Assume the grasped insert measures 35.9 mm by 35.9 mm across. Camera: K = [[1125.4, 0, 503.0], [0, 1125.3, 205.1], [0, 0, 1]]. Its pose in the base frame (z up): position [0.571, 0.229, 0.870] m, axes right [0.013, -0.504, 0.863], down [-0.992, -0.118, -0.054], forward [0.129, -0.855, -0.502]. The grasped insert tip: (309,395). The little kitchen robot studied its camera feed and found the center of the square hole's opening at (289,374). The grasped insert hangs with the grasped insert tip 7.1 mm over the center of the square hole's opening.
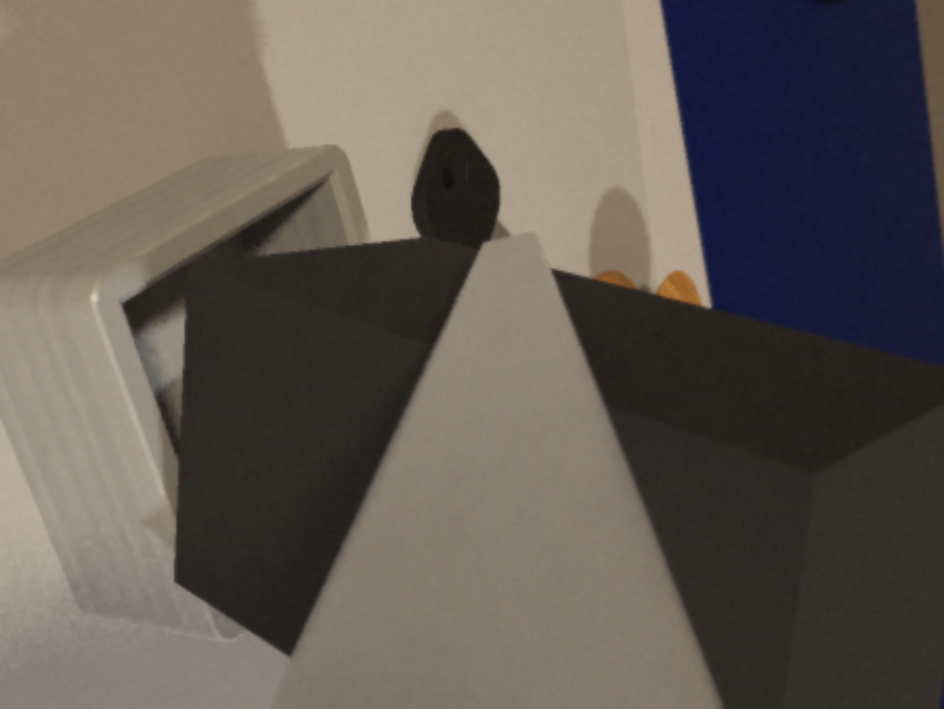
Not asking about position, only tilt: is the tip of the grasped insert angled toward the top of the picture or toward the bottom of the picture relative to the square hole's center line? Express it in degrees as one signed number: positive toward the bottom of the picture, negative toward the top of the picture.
-14

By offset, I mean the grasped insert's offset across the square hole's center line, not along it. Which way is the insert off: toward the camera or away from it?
Toward the camera, 4.2 mm.

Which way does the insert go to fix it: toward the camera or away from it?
Away from the camera, 4.2 mm.

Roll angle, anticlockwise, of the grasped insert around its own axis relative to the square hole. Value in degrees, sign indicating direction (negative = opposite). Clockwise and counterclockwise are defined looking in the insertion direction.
-18

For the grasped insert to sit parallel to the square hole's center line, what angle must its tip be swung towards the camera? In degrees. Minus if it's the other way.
+8

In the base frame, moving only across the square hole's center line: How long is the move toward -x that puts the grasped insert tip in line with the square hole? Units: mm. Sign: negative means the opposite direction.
-2.3

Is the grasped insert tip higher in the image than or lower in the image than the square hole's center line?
Lower

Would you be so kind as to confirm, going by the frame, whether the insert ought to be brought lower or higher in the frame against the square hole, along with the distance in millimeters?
Higher, 2.5 mm

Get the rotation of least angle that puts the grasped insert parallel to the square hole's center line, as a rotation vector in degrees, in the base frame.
[8, 13, 0]

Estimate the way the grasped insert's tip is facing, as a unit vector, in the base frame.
[0.23, -0.14, -0.96]

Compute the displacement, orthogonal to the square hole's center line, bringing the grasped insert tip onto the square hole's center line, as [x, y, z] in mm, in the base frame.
[2.3, -4.3, 0.0]

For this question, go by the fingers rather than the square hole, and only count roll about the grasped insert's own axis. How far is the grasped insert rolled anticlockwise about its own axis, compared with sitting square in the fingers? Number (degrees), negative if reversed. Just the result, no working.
-19

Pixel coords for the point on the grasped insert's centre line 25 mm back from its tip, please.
(462,458)

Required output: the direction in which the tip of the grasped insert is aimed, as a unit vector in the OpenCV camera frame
[-0.76, -0.16, 0.63]

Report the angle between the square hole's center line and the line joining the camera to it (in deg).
49 degrees

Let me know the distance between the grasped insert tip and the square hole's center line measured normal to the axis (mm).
4.9 mm
